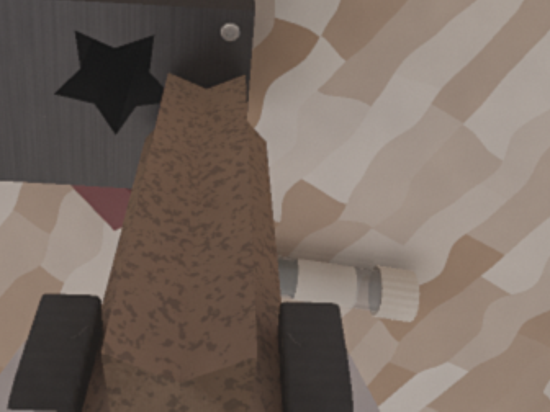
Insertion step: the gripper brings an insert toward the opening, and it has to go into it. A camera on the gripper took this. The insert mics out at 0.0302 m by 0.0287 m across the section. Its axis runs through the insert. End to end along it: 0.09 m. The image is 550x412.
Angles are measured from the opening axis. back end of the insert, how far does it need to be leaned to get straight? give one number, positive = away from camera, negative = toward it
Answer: +7°
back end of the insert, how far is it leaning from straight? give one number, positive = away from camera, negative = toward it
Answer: -7°
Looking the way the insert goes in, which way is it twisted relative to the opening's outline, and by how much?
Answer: Counterclockwise, 2°
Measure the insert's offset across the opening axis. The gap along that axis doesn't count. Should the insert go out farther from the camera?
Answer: No
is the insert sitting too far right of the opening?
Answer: yes
